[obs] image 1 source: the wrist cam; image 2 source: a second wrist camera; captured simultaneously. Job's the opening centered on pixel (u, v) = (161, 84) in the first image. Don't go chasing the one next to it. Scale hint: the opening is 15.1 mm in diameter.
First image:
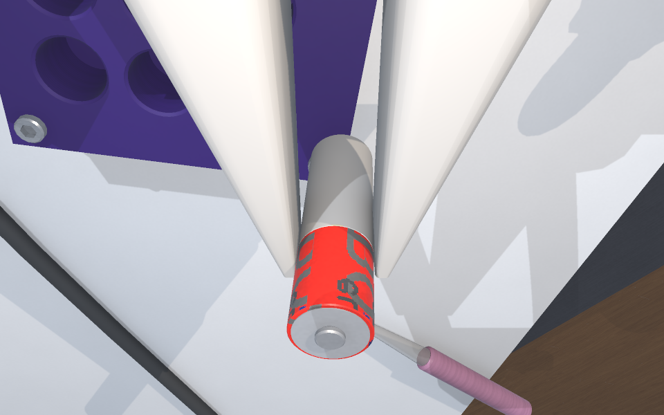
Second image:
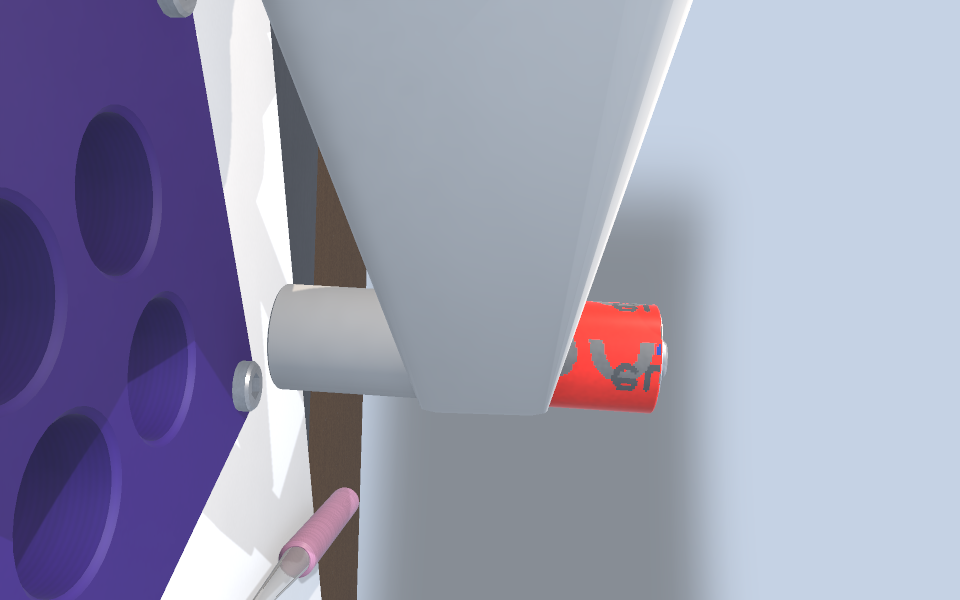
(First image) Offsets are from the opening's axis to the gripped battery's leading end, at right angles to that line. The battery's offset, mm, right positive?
43.0 mm
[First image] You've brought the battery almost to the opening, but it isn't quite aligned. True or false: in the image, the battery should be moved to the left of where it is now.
True
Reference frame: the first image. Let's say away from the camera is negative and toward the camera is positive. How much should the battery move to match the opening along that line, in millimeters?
+4.4 mm
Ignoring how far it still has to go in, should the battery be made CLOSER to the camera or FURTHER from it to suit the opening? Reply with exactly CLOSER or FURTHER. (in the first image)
CLOSER
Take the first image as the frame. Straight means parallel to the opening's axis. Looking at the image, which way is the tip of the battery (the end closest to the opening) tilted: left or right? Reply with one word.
right
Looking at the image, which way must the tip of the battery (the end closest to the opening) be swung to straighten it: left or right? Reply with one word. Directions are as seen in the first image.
left
